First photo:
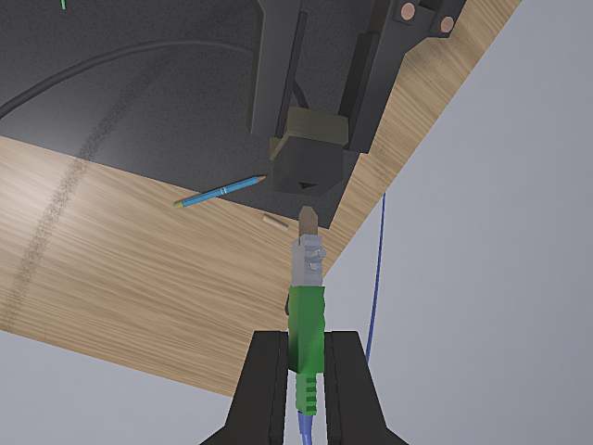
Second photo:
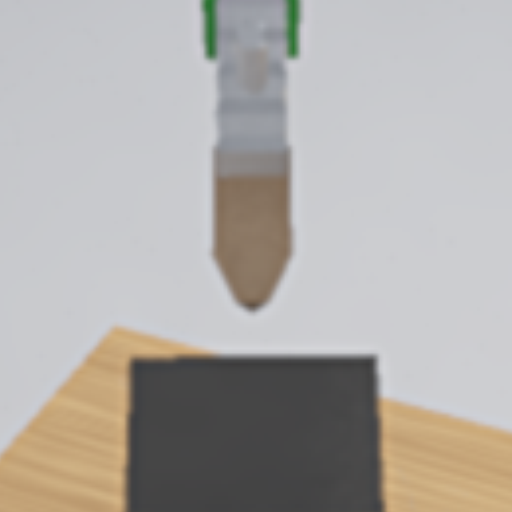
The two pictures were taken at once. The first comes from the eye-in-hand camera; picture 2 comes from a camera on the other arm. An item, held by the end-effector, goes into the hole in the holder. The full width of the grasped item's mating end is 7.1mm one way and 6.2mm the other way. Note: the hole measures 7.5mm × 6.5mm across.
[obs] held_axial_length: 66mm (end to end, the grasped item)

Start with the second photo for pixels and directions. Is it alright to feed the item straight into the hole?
Yes. It's lined up and straight, so push it straight in.
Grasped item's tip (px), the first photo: [306, 206]
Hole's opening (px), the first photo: [306, 185]
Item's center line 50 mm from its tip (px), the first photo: [305, 355]
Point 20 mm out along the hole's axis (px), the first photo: [306, 239]
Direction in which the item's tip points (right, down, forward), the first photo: [0.01, -0.97, 0.24]
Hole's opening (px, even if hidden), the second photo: [253, 396]
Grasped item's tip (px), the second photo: [252, 306]
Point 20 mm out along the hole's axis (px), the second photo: [253, 183]
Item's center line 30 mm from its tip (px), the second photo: [251, 14]
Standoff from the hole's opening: 8.1 mm
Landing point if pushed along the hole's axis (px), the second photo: [252, 396]
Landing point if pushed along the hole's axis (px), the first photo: [306, 185]
